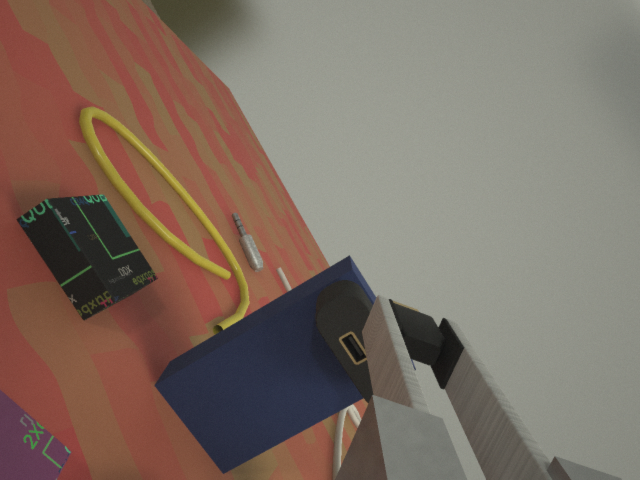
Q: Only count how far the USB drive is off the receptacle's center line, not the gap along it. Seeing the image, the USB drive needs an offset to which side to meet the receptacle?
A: The left
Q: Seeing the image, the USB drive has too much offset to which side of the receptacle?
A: The right
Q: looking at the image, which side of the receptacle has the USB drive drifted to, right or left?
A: right
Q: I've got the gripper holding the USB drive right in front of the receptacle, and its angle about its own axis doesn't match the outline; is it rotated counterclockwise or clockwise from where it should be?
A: It's rotated 38° counterclockwise from where it should be.
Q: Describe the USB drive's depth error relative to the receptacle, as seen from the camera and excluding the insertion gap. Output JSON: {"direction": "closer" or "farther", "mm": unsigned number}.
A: {"direction": "closer", "mm": 14.6}
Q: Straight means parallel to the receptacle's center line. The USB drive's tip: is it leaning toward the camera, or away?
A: away
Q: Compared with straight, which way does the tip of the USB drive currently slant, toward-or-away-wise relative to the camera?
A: Away from the camera
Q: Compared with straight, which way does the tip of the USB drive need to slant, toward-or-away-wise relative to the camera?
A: Toward the camera
